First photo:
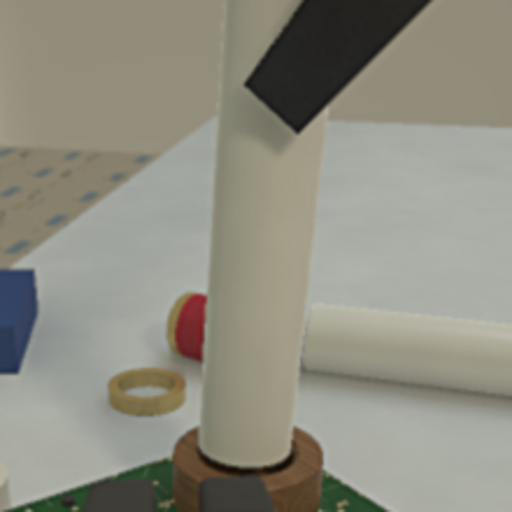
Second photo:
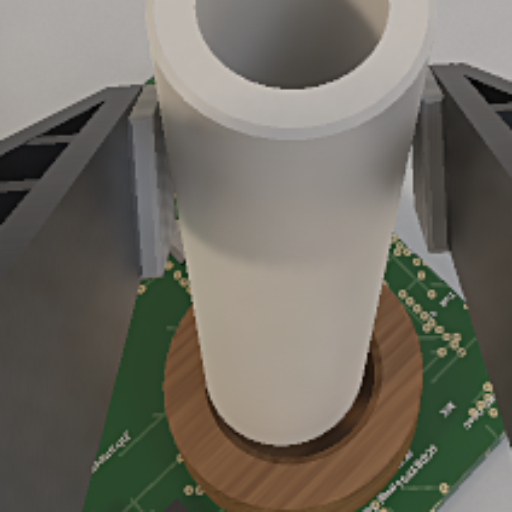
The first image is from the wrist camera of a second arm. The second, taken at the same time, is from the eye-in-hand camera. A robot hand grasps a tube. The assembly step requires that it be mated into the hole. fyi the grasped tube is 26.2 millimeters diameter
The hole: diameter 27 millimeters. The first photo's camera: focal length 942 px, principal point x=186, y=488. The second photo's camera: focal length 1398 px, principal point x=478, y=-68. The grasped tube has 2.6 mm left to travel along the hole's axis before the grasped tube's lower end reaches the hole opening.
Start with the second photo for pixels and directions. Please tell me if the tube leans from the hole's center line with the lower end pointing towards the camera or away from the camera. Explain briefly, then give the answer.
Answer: Lower end at x=285, y=363
50 mm back along its center line: x=287, y=268
If it were straight, that would be at x=271, y=251
The difference has a component of 18.9 px towards the camera
At about 6.98 px/mm, that's 18.9 / 6.98 = 2.7 mm
Its top leans asin(2.7 / 50) = 3° that way, so its lower end points away from the camera
=> away
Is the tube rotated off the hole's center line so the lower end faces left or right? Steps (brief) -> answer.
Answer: Lower end at x=285, y=363
50 mm back along its center line: x=287, y=268
If it were straight, that would be at x=271, y=251
The difference has a component of 13.9 px right
At about 7.42 px/mm, that's 13.9 / 7.42 = 1.9 mm
Its top leans asin(1.9 / 50) = 2° that way, so its lower end points left
=> left
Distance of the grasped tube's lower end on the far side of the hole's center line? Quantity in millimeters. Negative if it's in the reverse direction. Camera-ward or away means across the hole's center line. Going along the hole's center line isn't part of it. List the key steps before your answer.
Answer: The second photo: lower end at x=285, y=363, hole at x=294, y=373
The first photo: lower end at x=244, y=445, hole at x=247, y=450
Let g be the gap along the axis, d the offset away from the second photo's camera, and s the offset to the right in the second photo
s ≈ -1.3 mm
In the second photo it looks 1.8 mm out along the axis: 0.29 g + 0.96 d + 0.01 s = 1.8
In the first photo it looks 1.6 mm out along the axis: 0.87 g - 0.02 d + 0.49 s = 1.6
Solving: g = 2.6 mm, d = 1.1 mm
=> 1.1
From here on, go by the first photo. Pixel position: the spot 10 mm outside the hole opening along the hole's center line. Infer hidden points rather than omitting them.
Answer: x=248, y=419
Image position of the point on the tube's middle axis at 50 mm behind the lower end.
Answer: x=259, y=272
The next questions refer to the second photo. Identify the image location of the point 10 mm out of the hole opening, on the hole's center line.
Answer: x=292, y=354
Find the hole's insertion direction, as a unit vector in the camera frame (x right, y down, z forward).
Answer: [-0.08, 0.56, 0.82]
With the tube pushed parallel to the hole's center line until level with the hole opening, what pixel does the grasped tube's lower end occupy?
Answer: x=285, y=368
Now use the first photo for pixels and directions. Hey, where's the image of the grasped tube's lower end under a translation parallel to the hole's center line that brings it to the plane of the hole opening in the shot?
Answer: x=244, y=453
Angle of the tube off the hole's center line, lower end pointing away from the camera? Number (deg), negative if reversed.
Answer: -2
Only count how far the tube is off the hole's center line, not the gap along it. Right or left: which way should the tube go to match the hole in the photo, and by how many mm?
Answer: Right, 1.0 mm
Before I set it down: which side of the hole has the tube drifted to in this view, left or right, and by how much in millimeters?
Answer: Left, 1.0 millimeters
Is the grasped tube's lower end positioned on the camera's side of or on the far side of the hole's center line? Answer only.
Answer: camera's side
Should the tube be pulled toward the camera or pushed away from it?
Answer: pushed
